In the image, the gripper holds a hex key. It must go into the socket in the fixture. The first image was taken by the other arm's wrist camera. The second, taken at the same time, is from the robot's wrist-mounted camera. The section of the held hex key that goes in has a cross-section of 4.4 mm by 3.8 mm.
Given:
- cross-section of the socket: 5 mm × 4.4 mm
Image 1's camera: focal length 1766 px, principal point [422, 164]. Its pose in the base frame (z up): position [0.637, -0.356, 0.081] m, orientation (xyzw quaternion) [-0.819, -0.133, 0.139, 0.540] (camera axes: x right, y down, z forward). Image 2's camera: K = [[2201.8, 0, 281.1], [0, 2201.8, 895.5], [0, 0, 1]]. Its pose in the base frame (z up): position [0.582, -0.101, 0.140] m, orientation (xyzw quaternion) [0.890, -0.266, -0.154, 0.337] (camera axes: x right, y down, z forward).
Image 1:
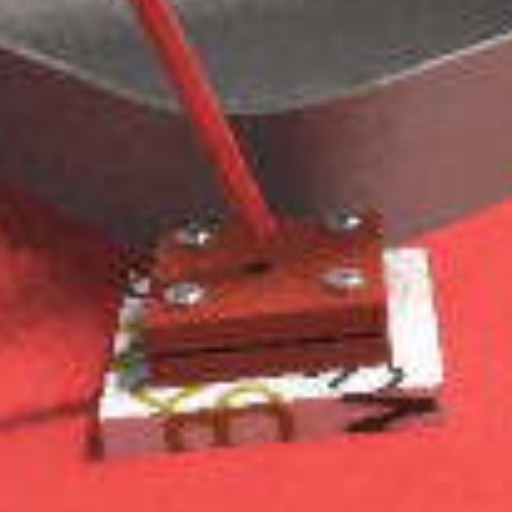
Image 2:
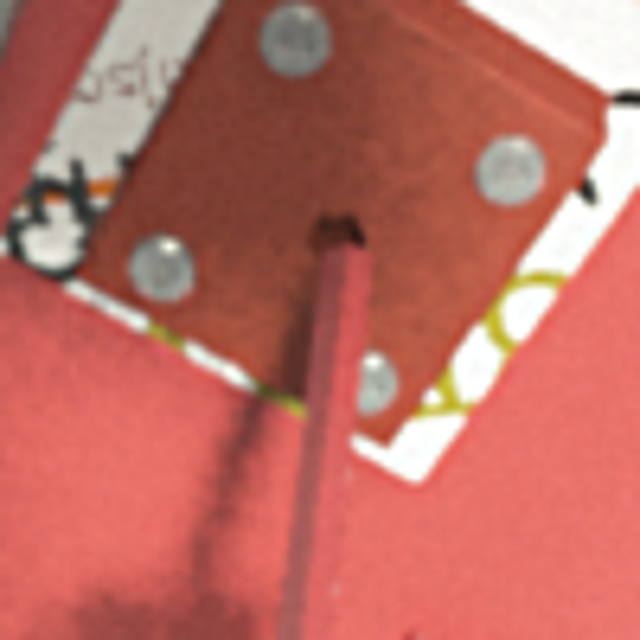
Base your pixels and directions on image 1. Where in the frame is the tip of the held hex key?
[261, 233]
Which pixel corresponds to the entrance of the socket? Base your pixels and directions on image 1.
[255, 269]
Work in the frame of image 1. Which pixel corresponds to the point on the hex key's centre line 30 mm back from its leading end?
[172, 51]
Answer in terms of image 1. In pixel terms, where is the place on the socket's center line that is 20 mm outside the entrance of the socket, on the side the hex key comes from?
[237, 135]
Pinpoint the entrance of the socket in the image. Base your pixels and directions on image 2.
[336, 239]
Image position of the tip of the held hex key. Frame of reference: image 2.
[348, 262]
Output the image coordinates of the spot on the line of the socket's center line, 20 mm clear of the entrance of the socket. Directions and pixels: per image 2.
[315, 367]
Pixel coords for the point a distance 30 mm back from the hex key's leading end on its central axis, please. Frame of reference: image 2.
[312, 572]
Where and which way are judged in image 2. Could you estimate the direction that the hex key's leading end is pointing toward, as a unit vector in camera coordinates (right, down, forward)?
[0.10, -0.87, 0.48]
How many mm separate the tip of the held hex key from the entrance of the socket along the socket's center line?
5.7 mm
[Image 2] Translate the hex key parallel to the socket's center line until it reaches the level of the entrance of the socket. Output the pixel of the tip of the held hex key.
[353, 228]
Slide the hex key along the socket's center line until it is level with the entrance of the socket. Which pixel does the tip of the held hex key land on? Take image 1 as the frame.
[266, 270]
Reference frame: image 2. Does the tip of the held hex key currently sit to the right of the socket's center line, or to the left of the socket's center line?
right
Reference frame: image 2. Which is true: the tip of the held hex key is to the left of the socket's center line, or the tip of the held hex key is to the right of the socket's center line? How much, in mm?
right, 1.2 mm
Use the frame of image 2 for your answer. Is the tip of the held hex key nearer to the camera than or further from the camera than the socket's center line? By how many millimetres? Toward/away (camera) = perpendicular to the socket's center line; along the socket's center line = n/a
nearer, 1.2 mm
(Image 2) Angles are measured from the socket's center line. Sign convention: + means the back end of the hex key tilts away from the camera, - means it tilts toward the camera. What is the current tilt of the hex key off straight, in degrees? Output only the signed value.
+17
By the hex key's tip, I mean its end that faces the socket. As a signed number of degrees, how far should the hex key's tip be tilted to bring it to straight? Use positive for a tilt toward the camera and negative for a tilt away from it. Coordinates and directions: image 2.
-17°
